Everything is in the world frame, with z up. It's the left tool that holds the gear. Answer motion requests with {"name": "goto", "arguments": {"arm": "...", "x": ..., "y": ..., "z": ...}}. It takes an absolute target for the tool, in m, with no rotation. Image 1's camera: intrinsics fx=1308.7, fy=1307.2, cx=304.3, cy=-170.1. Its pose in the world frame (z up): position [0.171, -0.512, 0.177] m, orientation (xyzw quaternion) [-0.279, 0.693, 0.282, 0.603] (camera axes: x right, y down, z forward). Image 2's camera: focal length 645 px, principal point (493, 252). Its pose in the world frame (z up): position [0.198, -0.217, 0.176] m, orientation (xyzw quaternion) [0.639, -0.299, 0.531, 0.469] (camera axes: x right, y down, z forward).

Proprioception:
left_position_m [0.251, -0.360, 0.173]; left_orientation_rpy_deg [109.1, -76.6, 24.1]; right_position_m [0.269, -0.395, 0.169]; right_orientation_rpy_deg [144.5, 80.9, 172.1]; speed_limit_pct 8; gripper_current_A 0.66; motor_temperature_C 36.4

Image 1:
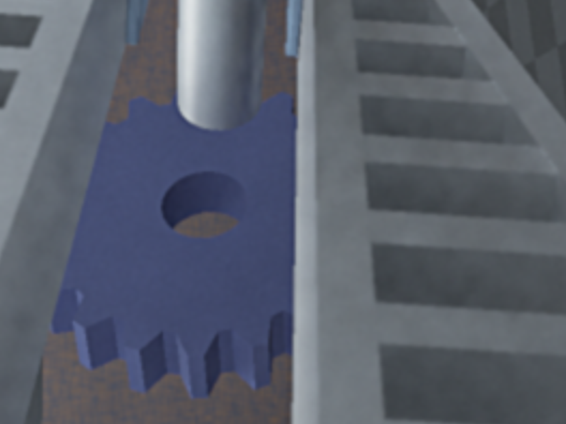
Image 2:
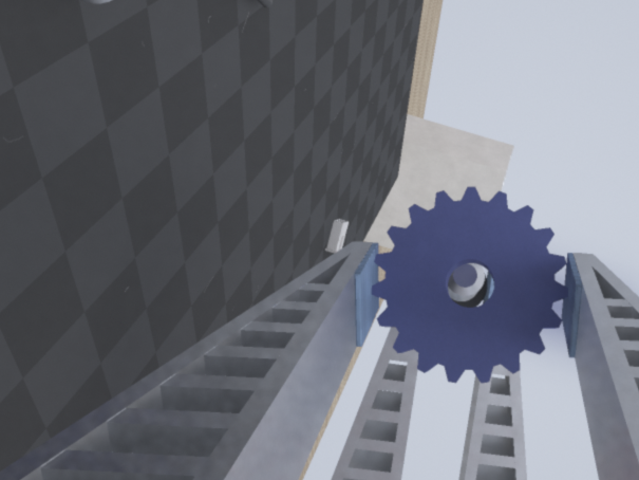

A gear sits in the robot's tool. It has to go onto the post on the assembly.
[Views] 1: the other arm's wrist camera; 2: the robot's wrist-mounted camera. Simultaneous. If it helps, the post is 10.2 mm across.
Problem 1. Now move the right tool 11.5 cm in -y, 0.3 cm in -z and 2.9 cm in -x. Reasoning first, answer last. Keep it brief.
Now at [0.269, -0.395, 0.169]
Move by [-0.029, -0.115, -0.003]
x: 0.269 - 0.029 = 0.240
y: -0.395 - 0.115 = -0.510
z: 0.169 - 0.003 = 0.166
Answer: {"name": "goto", "arguments": {"arm": "right", "x": 0.240, "y": -0.510, "z": 0.166}}
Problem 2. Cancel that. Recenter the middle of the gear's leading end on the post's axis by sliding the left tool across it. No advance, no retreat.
{"name": "goto", "arguments": {"arm": "left", "x": 0.254, "y": -0.359, "z": 0.171}}
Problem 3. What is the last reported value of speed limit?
8%
